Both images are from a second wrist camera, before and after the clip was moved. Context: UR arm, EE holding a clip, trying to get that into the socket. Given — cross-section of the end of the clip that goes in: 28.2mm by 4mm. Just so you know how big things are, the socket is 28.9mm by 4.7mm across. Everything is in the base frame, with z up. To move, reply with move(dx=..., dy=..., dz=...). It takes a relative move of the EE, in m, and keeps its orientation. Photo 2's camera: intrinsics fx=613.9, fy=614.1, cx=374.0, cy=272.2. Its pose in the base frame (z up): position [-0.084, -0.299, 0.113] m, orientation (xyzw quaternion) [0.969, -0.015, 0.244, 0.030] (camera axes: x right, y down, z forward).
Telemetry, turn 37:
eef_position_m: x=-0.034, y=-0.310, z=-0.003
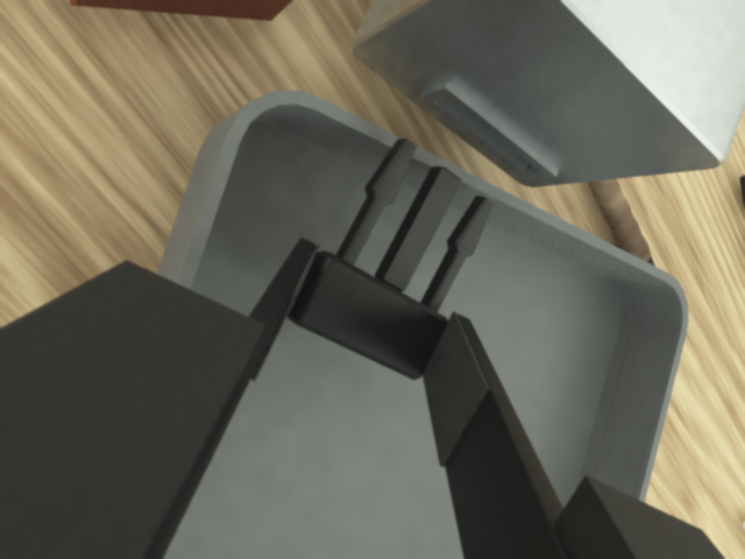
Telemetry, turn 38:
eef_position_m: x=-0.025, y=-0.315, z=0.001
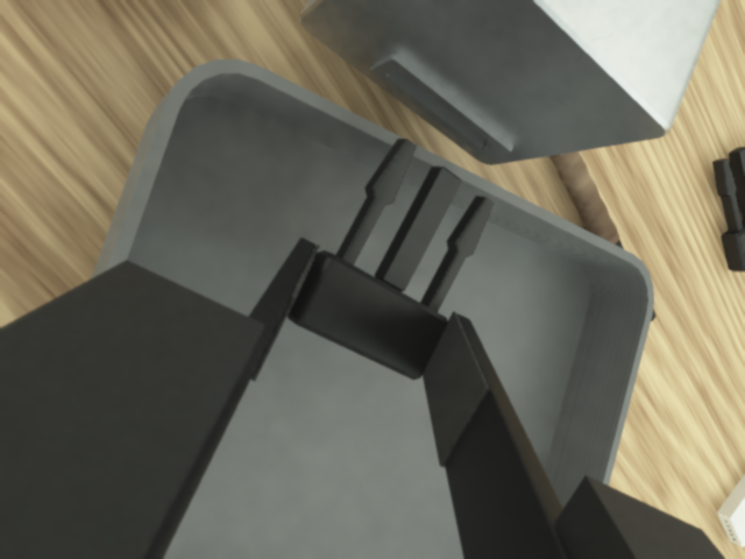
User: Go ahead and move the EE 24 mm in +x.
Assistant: move(dx=0.024, dy=0.000, dz=0.000)

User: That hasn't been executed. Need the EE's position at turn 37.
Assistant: x=-0.034, y=-0.310, z=-0.003
